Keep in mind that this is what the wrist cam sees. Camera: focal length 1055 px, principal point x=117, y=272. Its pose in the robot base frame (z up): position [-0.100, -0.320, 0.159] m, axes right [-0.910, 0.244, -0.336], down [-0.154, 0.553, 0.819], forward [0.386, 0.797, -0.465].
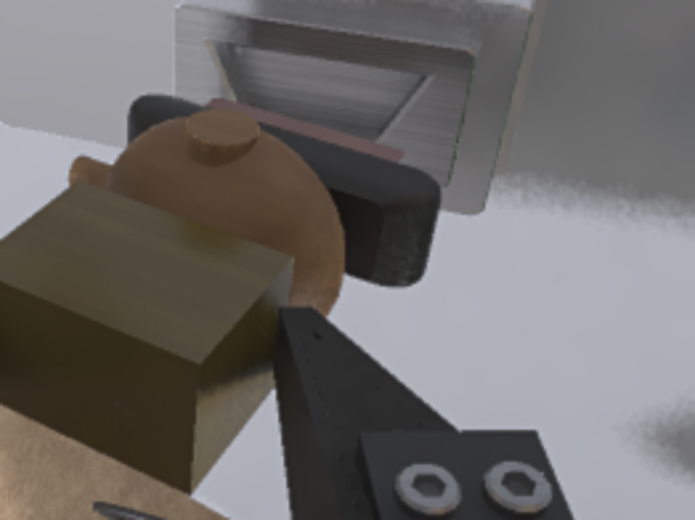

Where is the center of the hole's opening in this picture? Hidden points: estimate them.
x=311, y=98

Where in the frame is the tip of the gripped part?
x=304, y=153

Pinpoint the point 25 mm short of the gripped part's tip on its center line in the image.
x=234, y=224

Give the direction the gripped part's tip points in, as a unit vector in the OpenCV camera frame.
[0.54, -0.50, 0.68]

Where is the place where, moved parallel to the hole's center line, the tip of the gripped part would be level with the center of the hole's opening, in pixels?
x=330, y=97

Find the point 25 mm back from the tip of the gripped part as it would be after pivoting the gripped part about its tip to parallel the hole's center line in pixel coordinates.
x=264, y=242

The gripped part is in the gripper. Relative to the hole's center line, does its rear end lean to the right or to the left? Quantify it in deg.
left, 12°

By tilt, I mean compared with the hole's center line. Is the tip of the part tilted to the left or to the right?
The tip is tilted to the right.

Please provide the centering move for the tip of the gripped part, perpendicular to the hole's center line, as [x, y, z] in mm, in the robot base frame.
[3.4, 0.6, 0.3]

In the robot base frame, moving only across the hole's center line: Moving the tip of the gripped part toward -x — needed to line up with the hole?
no

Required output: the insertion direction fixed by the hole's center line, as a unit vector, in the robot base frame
[0.04, 0.32, -0.95]

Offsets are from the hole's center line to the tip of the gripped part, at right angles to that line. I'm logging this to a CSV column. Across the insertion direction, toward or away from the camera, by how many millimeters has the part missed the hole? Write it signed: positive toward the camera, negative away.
1.9

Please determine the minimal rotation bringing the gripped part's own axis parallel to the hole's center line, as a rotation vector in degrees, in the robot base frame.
[-5, -10, -4]
